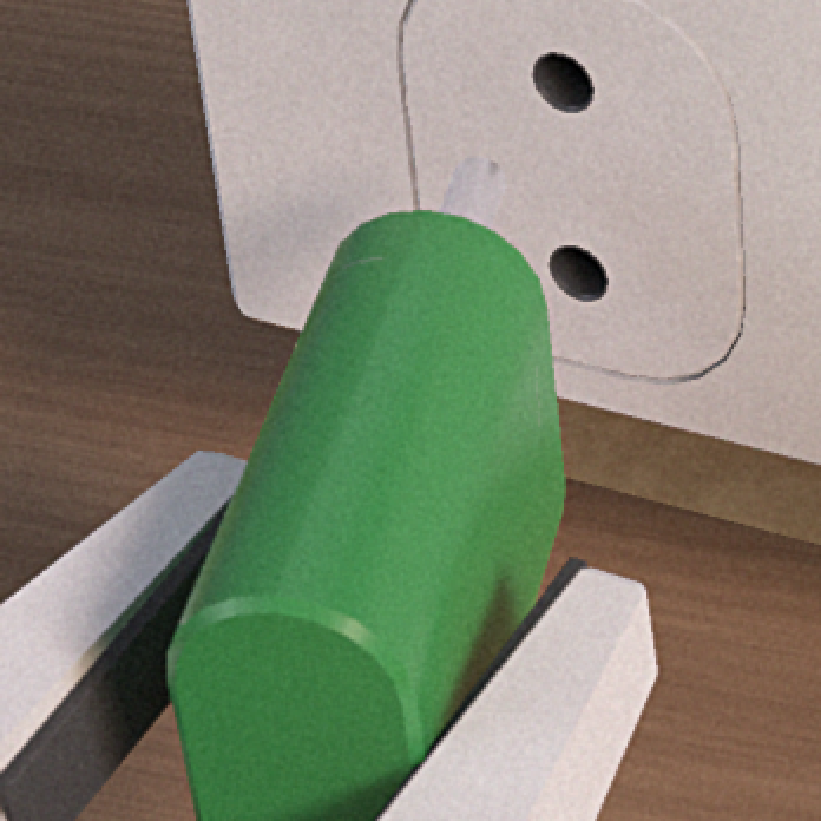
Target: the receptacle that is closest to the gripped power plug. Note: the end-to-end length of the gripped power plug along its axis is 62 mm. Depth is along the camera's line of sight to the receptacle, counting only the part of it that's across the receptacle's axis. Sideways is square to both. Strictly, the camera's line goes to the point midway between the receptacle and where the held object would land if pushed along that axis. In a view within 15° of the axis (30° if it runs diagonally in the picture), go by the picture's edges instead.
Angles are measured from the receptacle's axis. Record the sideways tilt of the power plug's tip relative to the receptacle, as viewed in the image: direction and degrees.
Left, 13.7°
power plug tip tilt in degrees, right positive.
-13.7
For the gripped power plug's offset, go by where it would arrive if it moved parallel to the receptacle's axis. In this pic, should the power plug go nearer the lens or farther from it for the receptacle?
Nearer
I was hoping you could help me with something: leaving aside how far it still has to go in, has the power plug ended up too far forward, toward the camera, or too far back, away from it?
back
